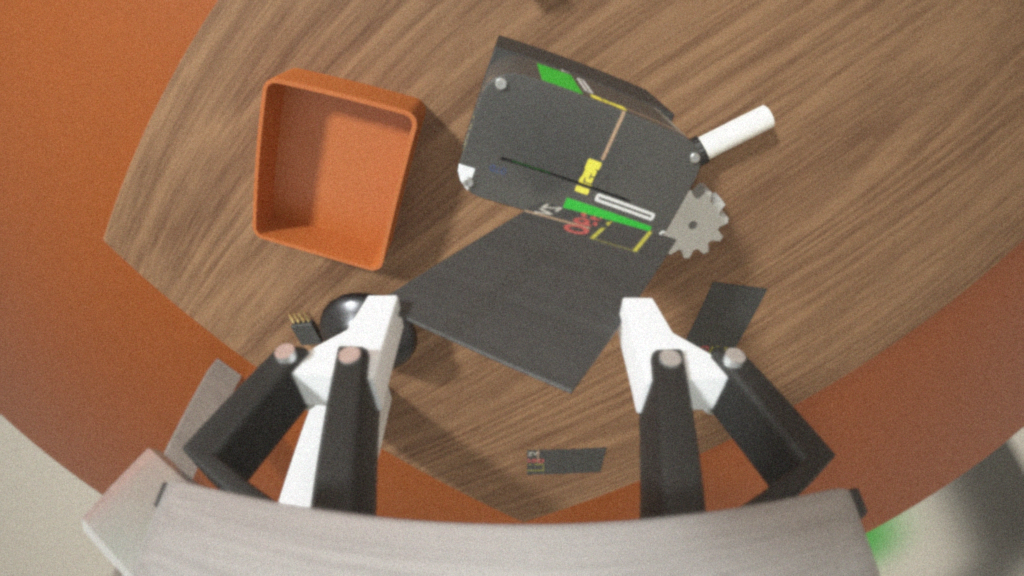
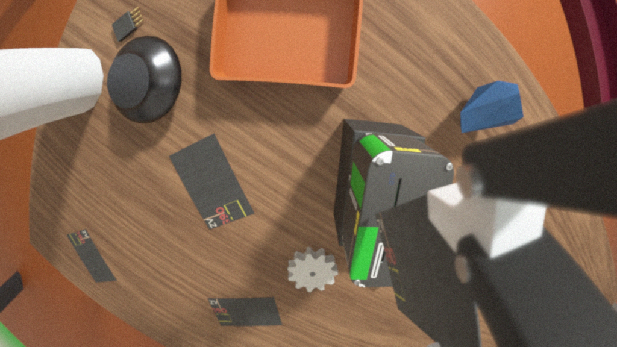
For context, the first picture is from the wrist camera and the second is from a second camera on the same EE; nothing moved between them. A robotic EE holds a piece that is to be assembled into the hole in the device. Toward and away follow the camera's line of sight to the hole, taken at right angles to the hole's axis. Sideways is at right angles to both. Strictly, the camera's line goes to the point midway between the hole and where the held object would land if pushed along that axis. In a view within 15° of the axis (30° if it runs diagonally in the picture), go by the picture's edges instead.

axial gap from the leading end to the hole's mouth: 1.71 cm
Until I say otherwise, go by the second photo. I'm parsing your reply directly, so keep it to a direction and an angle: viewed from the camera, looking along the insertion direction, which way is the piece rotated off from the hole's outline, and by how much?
counterclockwise 18°
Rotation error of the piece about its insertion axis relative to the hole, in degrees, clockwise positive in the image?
-18
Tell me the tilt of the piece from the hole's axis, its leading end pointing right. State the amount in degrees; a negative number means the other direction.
-13
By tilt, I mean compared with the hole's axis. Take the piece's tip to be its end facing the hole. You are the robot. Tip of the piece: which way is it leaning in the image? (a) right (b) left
b
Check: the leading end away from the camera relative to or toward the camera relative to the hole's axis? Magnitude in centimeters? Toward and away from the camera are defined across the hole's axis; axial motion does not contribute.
1.02 cm away
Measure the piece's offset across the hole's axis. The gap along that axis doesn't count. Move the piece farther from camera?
No
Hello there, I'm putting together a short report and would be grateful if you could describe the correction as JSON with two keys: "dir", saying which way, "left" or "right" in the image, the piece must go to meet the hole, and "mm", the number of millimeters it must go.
{"dir": "right", "mm": 10.4}
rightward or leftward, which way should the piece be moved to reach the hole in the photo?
rightward
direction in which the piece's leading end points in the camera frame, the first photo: [0.54, -0.43, 0.72]
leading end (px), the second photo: (387, 262)
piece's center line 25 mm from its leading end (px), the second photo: (401, 267)
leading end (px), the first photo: (605, 219)
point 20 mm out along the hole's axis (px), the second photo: (401, 243)
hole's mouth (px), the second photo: (391, 224)
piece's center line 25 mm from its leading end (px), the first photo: (577, 244)
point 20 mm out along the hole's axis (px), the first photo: (574, 203)
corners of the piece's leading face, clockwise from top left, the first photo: (543, 202), (672, 237), (672, 240), (543, 204)
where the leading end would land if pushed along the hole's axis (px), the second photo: (380, 244)
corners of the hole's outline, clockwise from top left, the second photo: (399, 180), (401, 180), (383, 261), (381, 261)
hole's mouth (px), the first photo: (568, 180)
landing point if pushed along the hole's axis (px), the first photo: (598, 198)
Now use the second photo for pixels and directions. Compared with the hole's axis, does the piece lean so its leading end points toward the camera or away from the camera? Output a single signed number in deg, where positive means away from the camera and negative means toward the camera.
30
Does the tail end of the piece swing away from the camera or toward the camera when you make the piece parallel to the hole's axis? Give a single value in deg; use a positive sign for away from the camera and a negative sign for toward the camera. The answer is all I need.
30
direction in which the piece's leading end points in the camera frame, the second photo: [0.05, 0.22, 0.97]
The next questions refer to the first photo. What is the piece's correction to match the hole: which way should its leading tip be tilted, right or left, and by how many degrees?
Left, 27 degrees
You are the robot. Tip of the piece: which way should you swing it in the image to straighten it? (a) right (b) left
b
